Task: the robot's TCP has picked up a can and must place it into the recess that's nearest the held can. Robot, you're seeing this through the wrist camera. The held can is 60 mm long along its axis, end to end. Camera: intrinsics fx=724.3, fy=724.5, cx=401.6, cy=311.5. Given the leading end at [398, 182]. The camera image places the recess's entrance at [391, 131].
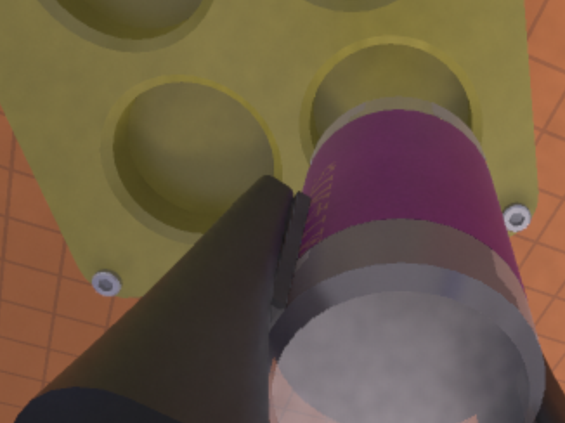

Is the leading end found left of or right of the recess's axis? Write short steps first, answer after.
Leading end at [398, 182], recess at [391, 131]
Gap along the axis ≈ 28.4 mm
Pushed straight in, it lands at [397, 129]
Its miss has a component of 6.5 px right
Scale that way ≈ 4.79 px/mm
Offset = 6.5 / 4.79 = 1.4 mm
=> Right
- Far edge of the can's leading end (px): [398, 251]
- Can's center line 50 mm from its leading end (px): [400, 348]
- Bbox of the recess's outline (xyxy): [309, 46, 473, 207]
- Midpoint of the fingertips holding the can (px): [394, 277]
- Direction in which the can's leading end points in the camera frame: [-0.01, -0.54, 0.84]
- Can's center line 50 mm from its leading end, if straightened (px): [401, 349]
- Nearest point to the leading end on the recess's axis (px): [390, 185]
